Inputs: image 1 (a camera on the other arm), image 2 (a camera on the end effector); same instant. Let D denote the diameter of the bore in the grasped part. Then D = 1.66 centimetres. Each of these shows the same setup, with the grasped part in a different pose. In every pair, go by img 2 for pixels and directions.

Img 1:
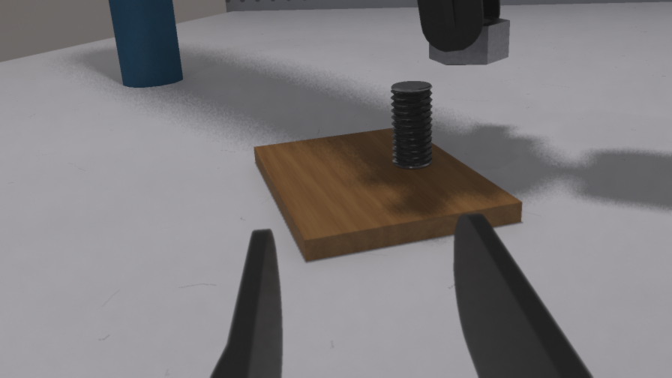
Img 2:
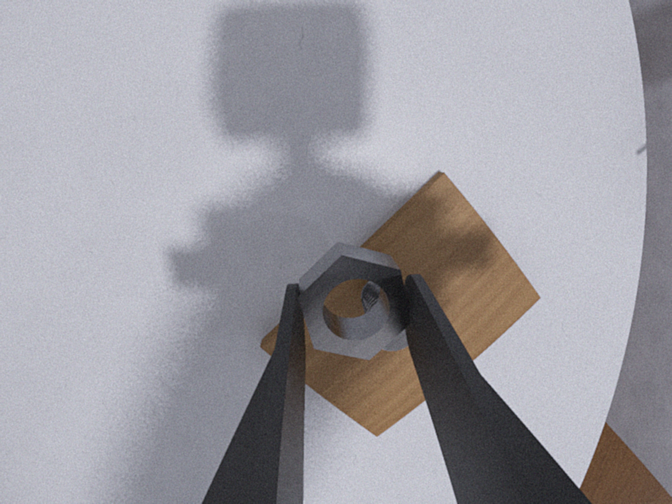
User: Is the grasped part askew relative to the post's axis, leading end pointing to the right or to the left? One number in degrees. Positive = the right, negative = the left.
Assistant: -1
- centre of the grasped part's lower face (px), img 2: [350, 291]

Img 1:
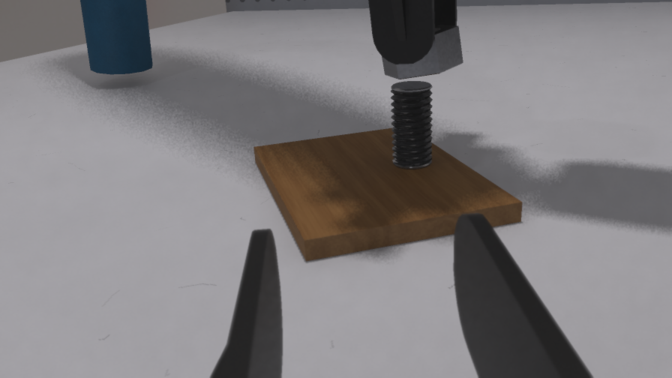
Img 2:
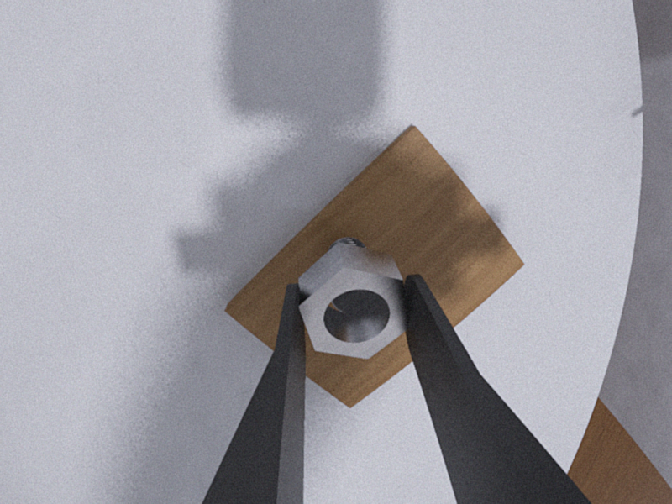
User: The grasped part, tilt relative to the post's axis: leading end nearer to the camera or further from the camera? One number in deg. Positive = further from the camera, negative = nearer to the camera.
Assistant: -8
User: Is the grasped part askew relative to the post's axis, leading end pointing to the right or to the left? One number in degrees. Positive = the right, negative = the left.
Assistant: -1
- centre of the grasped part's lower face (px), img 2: [350, 288]
